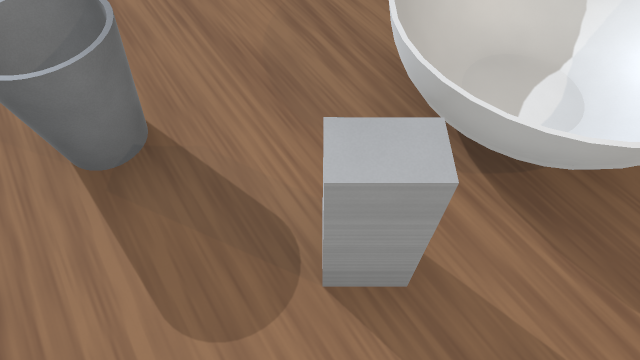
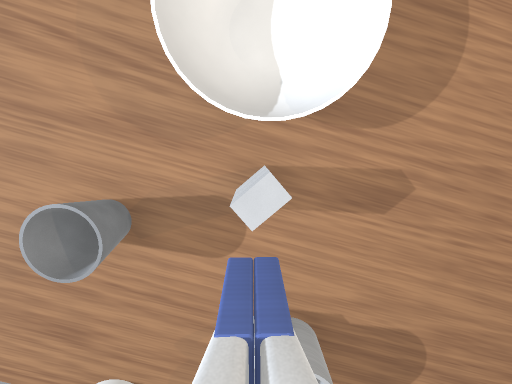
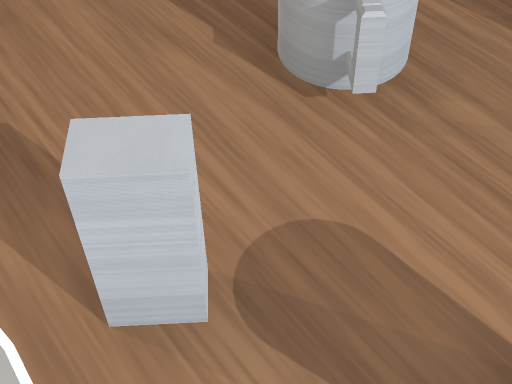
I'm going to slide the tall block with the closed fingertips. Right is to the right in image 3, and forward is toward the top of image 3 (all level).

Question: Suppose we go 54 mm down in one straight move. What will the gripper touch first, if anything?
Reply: Nothing
